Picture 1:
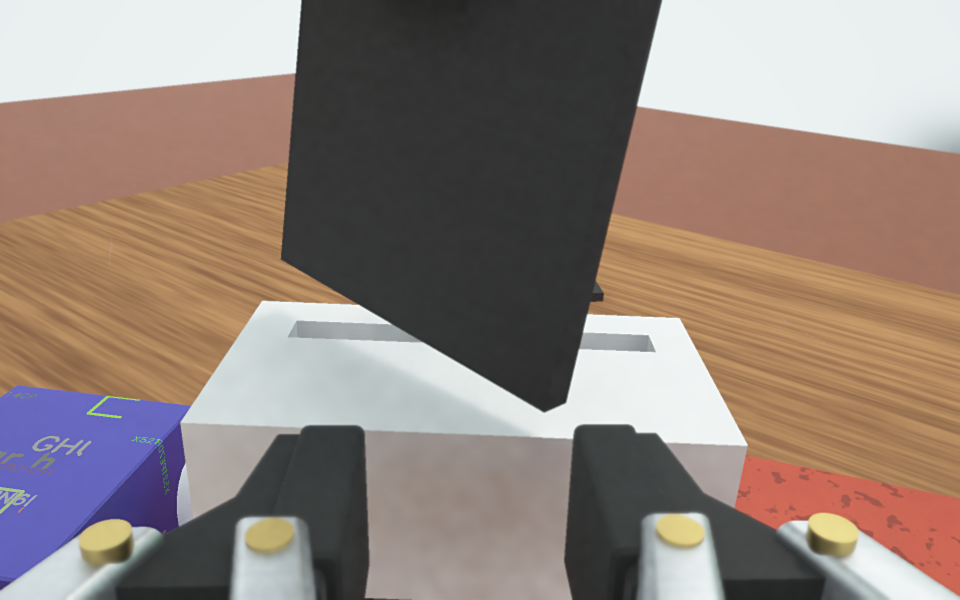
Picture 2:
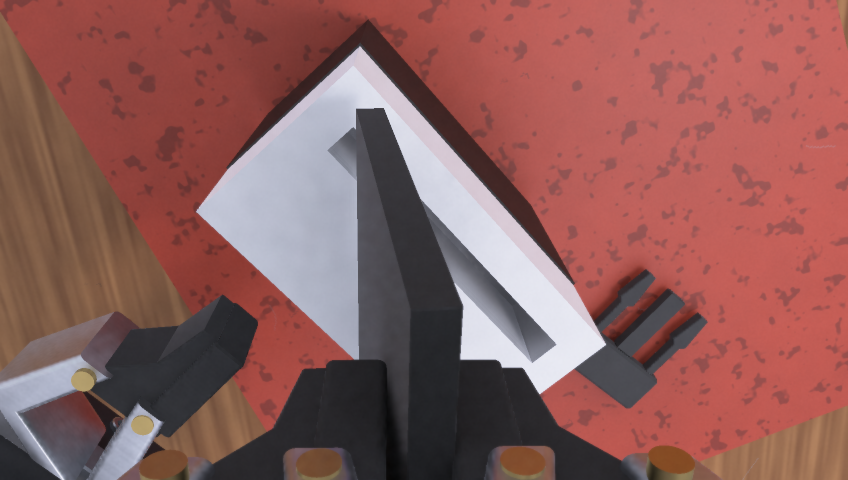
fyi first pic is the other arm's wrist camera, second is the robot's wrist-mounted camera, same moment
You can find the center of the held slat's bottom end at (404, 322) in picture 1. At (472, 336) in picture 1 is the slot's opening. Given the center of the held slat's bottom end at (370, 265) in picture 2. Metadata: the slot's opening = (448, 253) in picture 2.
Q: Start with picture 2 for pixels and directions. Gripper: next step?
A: Tilt the held slat's rear end 6° to the left and 4° toward the viewer, pivoting on its leading end. Roll it 43° anticlockwise, as seen from its rear end. Move the held slat 16 mm to the right and 2 mm away from the viewer. Then guide it straight in.
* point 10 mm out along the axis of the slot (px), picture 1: (474, 285)
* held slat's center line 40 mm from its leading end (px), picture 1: (440, 74)
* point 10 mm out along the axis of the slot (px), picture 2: (452, 272)
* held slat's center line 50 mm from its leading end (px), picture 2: (402, 426)
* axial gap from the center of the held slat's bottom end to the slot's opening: 8 mm
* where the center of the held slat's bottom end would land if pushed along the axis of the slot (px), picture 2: (371, 250)
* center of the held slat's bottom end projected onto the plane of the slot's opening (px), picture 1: (404, 363)
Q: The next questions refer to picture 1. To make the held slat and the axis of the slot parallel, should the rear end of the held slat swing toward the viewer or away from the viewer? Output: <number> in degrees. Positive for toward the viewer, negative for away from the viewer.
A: 2
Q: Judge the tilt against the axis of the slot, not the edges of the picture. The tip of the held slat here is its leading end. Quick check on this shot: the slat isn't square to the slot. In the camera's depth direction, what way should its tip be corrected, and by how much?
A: Away from the camera, 2°
